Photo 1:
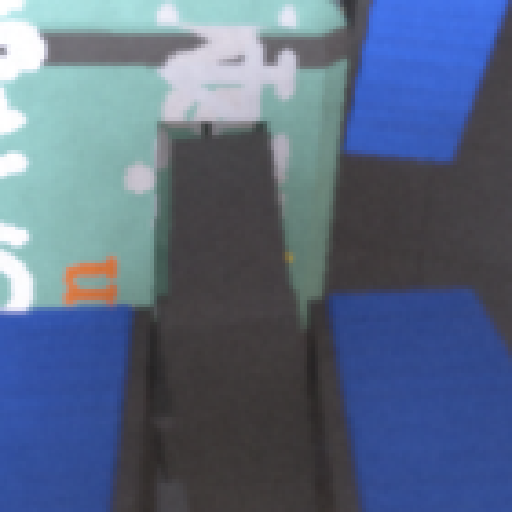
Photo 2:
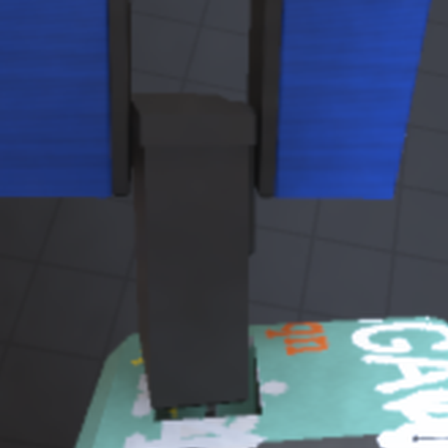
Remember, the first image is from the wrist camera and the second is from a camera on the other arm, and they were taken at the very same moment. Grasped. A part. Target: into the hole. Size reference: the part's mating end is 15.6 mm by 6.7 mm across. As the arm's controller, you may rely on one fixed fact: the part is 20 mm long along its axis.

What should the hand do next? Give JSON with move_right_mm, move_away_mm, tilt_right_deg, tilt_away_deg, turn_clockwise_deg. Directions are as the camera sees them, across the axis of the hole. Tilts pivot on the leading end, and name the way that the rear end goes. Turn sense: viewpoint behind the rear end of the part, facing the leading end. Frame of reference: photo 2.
{"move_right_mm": 1.6, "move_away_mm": -0.2, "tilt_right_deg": -2, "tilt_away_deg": 1, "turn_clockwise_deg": 8}
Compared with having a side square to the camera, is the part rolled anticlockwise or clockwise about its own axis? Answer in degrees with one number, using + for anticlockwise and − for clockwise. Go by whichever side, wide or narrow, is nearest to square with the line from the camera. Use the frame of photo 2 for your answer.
6
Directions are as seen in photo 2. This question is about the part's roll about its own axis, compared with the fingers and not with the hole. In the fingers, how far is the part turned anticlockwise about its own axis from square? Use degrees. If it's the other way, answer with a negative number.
4
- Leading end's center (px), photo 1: x=231, y=227
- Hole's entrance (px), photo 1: x=207, y=221
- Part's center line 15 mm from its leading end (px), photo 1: x=241, y=376
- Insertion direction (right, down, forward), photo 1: [-0.13, -0.45, 0.88]
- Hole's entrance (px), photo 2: x=209, y=373
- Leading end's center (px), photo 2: x=188, y=366
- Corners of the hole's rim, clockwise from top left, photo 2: x=167, y=340, x=253, y=335, x=262, y=414, x=153, y=421
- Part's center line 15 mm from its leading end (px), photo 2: x=185, y=176
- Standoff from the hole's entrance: 0.7 mm
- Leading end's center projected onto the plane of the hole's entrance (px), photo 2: x=188, y=374
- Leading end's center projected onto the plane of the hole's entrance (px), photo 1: x=231, y=222
